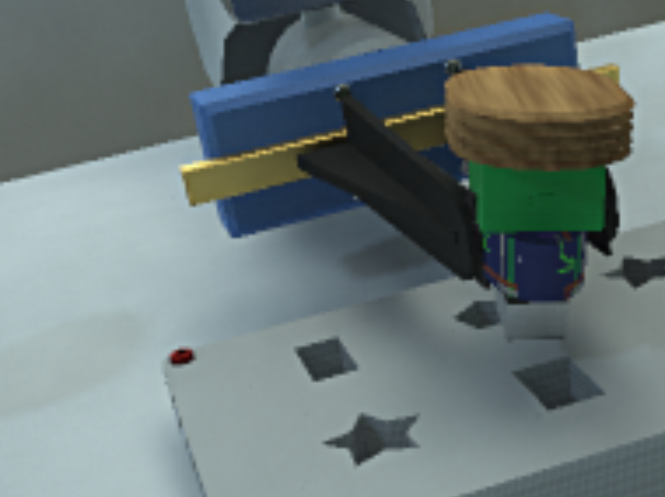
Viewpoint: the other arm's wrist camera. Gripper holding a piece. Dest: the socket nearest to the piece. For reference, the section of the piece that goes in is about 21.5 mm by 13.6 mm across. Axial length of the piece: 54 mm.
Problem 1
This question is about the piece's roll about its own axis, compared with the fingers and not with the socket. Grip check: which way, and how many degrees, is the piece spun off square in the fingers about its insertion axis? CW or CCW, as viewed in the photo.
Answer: CW 14°
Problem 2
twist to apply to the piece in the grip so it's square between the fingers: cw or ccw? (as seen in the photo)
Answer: ccw
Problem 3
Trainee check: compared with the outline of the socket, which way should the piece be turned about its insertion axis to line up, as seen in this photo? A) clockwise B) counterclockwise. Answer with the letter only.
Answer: B
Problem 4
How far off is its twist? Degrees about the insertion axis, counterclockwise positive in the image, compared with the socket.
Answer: -14
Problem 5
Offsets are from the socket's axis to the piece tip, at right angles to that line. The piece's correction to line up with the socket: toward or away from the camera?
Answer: Toward
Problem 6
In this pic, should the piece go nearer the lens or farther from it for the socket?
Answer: Nearer
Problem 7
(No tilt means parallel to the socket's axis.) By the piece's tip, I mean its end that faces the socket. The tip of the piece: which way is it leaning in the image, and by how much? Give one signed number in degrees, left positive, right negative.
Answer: 8°
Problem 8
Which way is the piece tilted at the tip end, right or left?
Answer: Left
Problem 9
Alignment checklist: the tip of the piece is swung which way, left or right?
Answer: left
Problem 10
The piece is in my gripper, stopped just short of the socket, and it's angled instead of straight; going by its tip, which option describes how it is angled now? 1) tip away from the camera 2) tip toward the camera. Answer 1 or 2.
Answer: 2
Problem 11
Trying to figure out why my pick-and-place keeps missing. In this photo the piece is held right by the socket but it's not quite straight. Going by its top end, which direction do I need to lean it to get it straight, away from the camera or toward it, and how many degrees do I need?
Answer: Toward the camera, 4°
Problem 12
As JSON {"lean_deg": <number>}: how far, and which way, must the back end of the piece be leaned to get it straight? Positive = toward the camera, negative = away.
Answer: {"lean_deg": 4}
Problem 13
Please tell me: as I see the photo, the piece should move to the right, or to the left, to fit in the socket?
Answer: To the right
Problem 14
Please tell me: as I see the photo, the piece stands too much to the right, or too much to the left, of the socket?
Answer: Too much to the left
